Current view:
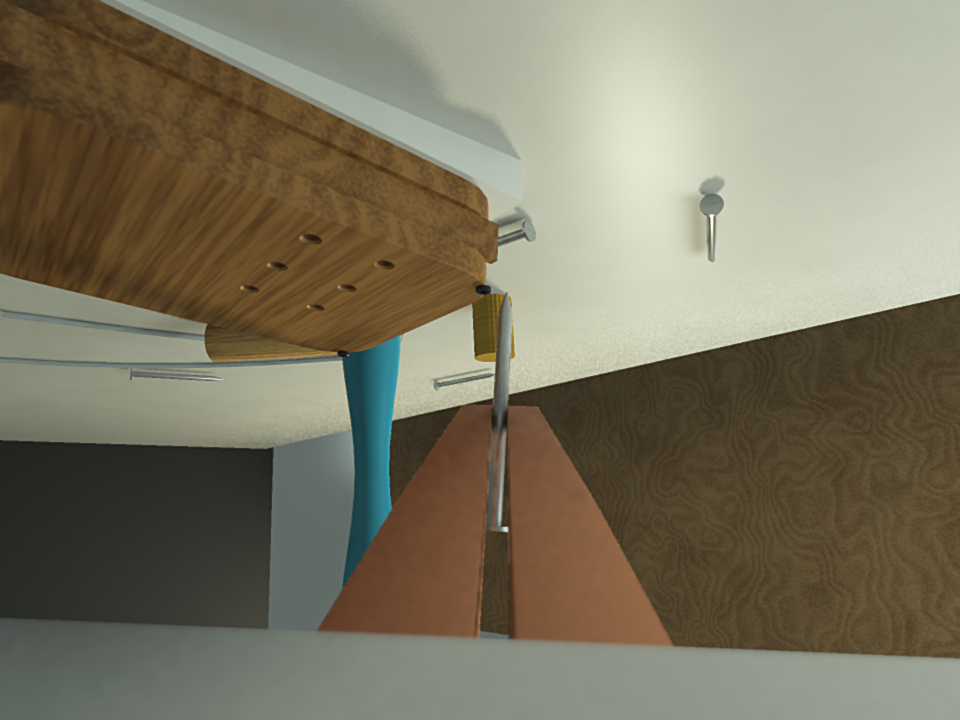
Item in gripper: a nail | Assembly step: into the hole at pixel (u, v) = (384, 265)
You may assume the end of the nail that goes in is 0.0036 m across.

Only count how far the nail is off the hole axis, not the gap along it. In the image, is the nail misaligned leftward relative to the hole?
No

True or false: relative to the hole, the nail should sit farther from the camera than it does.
True

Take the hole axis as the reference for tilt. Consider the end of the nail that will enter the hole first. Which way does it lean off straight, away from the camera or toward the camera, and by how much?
Toward the camera, 3.0°

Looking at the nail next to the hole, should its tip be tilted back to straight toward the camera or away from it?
Its tip should be tilted back away from the camera.
